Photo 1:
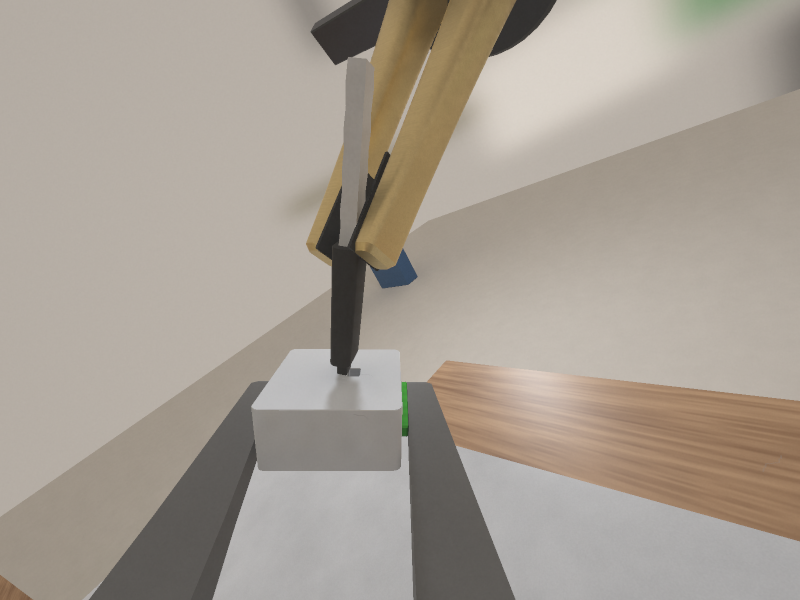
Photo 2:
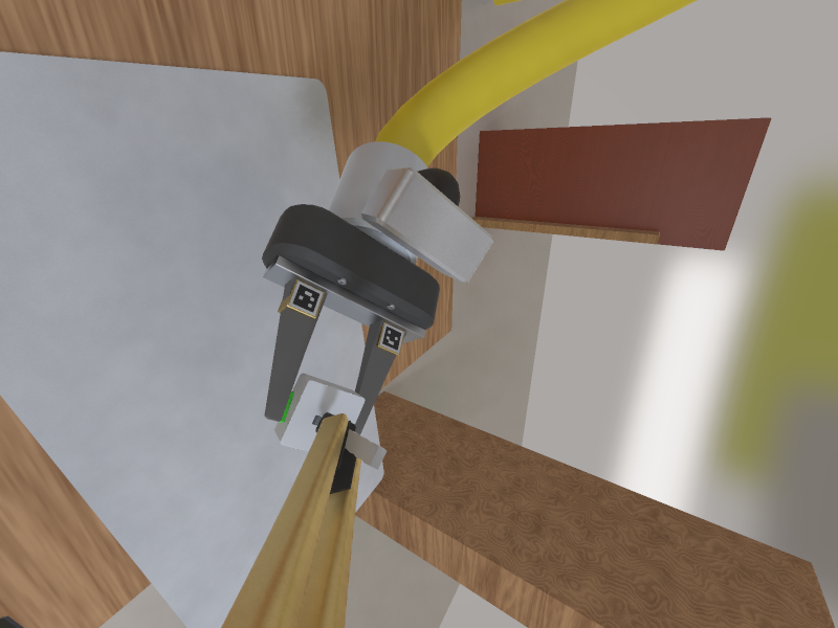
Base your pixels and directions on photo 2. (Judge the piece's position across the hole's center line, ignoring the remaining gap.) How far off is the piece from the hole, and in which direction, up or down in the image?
1.2 mm down
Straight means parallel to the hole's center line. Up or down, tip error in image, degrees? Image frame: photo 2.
Down 10°
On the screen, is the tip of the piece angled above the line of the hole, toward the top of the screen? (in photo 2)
No
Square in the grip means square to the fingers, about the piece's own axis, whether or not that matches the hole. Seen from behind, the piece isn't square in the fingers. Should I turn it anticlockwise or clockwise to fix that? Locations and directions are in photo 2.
clockwise
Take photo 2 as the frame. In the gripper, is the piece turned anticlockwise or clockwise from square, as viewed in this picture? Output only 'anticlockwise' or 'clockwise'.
anticlockwise
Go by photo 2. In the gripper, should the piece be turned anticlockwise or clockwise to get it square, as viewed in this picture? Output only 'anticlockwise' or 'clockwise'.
clockwise
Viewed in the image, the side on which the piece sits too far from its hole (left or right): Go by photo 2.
Right
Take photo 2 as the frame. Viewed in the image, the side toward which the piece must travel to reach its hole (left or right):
Left
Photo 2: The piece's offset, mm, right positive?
2.4 mm
